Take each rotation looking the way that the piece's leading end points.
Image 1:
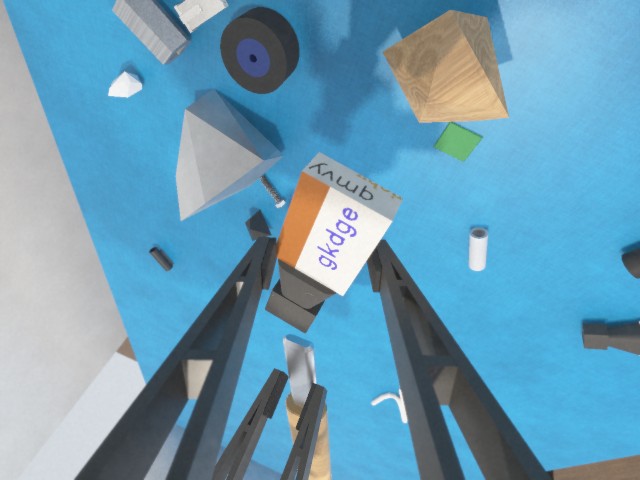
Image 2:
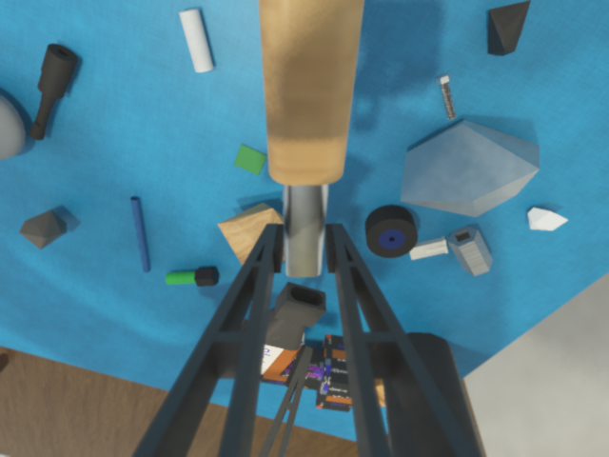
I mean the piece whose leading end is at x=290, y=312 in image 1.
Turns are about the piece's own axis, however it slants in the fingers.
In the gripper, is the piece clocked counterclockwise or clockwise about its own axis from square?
clockwise
